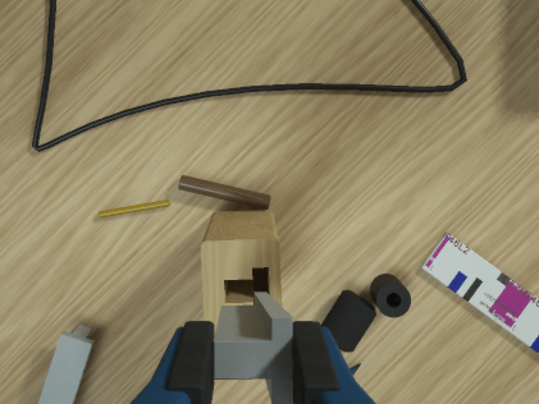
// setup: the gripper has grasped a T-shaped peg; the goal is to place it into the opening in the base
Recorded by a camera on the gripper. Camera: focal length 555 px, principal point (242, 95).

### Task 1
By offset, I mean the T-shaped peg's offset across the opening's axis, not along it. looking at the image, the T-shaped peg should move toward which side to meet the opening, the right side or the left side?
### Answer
the right side
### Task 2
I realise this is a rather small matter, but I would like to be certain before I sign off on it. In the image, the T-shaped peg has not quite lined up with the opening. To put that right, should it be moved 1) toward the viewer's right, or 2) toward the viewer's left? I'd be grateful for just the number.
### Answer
1
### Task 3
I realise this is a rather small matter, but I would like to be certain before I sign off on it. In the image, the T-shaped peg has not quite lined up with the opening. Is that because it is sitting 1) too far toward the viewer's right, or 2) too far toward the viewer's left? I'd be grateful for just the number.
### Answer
2
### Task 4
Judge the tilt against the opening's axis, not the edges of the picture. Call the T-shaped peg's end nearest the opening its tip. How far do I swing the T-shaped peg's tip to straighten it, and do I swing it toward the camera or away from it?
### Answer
15°, toward the camera
